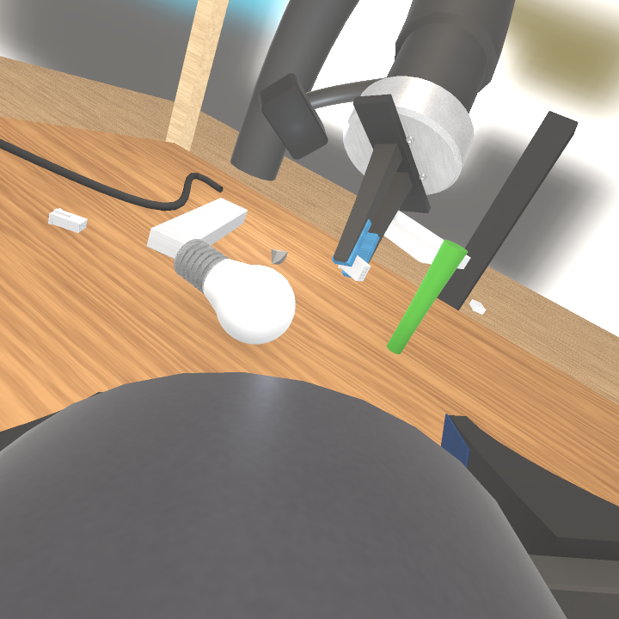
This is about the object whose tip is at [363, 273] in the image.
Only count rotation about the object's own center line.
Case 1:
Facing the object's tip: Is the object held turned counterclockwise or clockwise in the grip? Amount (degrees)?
Counterclockwise, 31.4°
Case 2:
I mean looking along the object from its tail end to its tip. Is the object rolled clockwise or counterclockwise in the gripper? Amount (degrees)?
Clockwise, 31.4°
